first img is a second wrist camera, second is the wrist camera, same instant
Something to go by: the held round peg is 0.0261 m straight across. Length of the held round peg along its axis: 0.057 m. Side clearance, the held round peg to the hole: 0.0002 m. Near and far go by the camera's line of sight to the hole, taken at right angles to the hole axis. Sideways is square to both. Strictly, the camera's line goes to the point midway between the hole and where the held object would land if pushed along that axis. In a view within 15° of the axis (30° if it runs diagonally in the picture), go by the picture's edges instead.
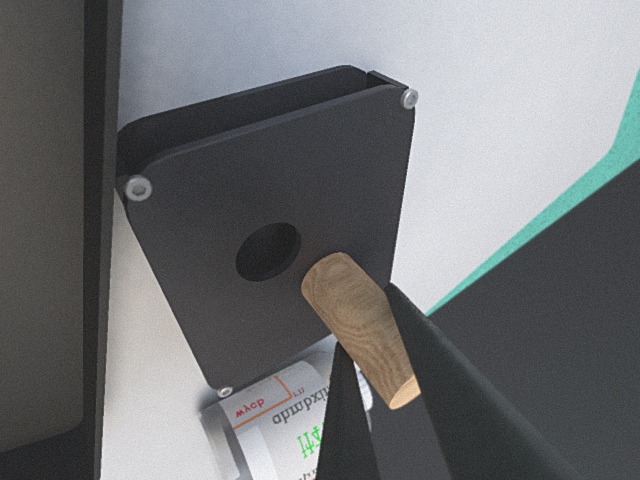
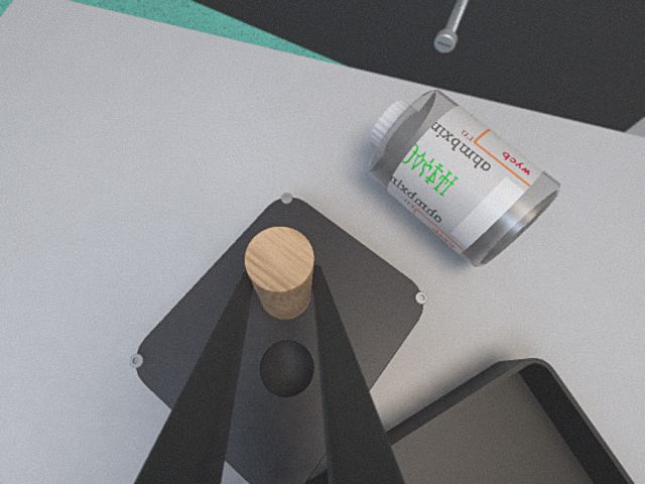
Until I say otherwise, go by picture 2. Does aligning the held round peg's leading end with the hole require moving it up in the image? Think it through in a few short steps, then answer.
Tip at (285, 294), hole at (287, 367)
Gap along the axis ≈ 0.6 mm
Pushed straight in, it lands at (285, 294)
Its miss has a component of 73.6 px up in the image
Scale that way ≈ 2.03 px/mm
Offset = 73.6 / 2.03 = 36.3 mm
Answer: No

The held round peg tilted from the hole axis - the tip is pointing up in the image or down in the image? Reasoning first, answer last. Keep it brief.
Tip at (285, 294)
50 mm back along its center line: (280, 263)
If it were straight, that would be at (278, 267)
The difference has a component of 3.5 px up in the image
At about 2.44 px/mm, that's 3.5 / 2.44 = 1.4 mm
Its back end leans asin(1.4 / 50) = 2° that way, so its tip points down in the image
Answer: Down
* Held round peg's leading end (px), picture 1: (327, 276)
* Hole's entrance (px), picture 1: (269, 253)
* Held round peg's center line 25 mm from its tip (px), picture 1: (362, 317)
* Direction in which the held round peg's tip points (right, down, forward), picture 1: [-0.54, -0.59, 0.60]
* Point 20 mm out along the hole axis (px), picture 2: (284, 366)
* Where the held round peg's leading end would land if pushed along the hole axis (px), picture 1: (326, 275)

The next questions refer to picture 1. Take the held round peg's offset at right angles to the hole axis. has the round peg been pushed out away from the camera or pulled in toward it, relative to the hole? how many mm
pushed out away from the camera, 34.4 mm
